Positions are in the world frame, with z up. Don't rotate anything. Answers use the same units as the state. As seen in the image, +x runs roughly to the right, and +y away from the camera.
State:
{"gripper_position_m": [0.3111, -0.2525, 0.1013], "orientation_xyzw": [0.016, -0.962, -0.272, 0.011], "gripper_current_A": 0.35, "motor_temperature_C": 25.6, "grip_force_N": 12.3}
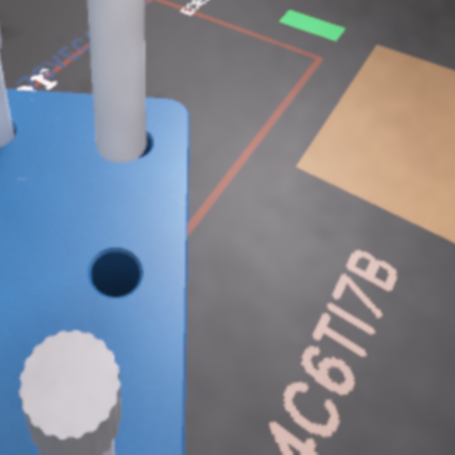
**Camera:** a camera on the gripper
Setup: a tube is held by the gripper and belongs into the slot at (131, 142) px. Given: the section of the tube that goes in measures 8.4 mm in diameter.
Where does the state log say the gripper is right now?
[0.3111, -0.2525, 0.1013]

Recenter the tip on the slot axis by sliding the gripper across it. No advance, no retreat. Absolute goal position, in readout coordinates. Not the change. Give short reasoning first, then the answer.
Now at [0.3111, -0.2525, 0.1013]
Move by [-0.0010, 0.0279, 0.0000]
x: 0.3111 - 0.0010 = 0.3101
y: -0.2525 + 0.0279 = -0.2246
z: 0.1013 + 0.0000 = 0.1013
So: [0.3101, -0.2246, 0.1013]

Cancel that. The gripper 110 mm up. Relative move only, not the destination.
[0.0000, 0.0000, 0.1100]
